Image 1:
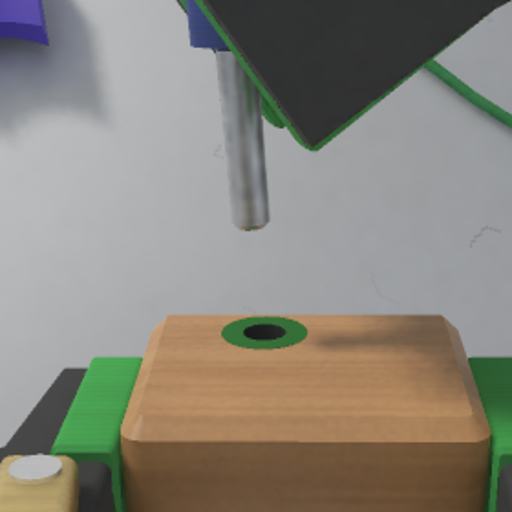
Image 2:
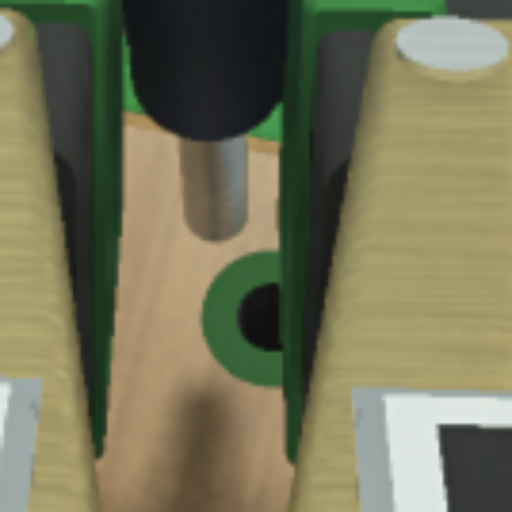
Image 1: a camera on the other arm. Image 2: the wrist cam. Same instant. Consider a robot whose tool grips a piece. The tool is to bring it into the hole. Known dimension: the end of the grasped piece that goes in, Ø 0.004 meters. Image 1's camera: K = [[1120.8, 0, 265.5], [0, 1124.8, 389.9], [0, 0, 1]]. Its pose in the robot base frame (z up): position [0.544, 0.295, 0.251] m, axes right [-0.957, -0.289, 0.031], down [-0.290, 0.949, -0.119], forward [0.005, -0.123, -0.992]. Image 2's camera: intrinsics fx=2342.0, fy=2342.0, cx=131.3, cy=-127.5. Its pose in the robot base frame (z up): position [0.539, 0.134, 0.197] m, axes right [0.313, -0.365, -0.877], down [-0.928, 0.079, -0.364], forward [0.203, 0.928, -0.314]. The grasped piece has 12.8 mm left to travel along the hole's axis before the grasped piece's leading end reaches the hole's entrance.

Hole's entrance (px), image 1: (264, 332)
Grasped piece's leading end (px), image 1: (251, 226)
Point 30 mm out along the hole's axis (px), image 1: (260, 45)
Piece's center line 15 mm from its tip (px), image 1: (238, 74)
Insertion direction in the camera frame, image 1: [0.01, 0.90, 0.43]
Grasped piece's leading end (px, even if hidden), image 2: (216, 216)
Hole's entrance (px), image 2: (272, 317)
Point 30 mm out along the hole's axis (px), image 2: (252, 124)
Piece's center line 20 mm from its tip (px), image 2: (208, 53)
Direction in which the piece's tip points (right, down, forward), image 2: [0.05, 0.56, 0.83]
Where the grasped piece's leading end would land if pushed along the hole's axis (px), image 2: (227, 291)
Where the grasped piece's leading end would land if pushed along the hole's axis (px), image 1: (253, 344)
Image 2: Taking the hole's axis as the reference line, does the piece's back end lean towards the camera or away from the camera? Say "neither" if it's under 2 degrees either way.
Away
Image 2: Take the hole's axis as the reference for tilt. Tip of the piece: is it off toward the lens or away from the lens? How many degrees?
Toward the lens, 3.1°
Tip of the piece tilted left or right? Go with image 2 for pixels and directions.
Left
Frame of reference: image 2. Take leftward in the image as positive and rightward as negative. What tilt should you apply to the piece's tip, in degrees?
-2.4°
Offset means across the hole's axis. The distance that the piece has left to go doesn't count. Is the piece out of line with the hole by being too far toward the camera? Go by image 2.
No
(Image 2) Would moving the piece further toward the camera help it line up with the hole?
Yes
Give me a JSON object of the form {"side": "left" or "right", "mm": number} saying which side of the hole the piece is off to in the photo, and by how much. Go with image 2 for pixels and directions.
{"side": "left", "mm": 2.7}
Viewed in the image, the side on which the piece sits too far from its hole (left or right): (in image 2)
Left
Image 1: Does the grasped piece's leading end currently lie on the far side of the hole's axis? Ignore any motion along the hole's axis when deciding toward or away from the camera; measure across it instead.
No
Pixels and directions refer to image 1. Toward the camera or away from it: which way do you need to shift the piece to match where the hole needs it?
Away
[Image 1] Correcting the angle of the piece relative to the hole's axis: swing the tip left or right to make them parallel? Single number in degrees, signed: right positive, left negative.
-3.7
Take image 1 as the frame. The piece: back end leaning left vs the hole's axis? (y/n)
Yes
